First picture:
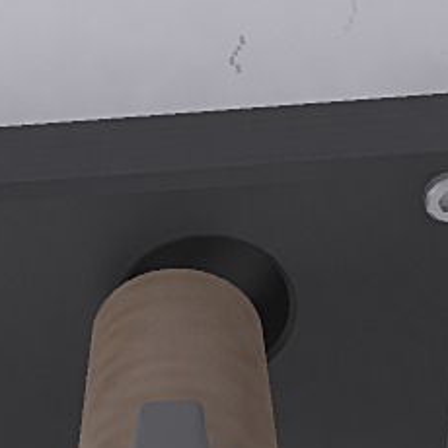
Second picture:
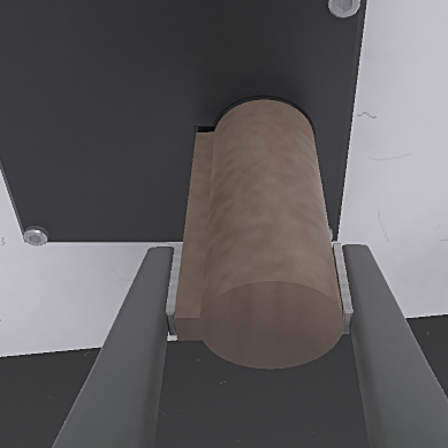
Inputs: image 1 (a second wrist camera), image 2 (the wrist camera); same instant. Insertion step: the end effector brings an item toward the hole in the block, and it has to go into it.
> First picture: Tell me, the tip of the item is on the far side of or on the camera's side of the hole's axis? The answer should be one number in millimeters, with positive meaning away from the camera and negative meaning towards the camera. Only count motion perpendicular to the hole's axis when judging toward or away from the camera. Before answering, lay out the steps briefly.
The first picture: tip at [177, 340], hole at [205, 313]
The second picture: tip at [263, 141], hole at [262, 139]
Let g be the gap along the axis, d the offset away from the first picture's camera, and s the offset to the right in the first picture
s ≈ -4.1 mm
In the first picture it looks 3.6 mm out along the axis: 0.58 g + 0.81 d + 0.02 s = 3.6
In the second picture it looks 0.2 mm across the axis (right is positive): -1.0 d - 0.08 s = 0.2
Solving: g = 6.2 mm, d = 0.1 mm
So: 0.1
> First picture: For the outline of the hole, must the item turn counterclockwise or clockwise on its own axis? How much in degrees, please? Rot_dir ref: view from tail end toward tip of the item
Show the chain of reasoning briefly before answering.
Across its tip, its midline runs from [93, 346] to [261, 333]
Matched to the hole, that would run from [93, 345] to [261, 335]
So it's rolled about 1° counterclockwise
So: 1° clockwise
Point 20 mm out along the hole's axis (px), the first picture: [209, 403]
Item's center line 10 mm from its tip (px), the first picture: [177, 385]
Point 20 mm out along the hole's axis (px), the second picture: [264, 194]
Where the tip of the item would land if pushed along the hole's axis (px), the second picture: [262, 126]
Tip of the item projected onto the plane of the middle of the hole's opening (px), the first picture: [177, 314]
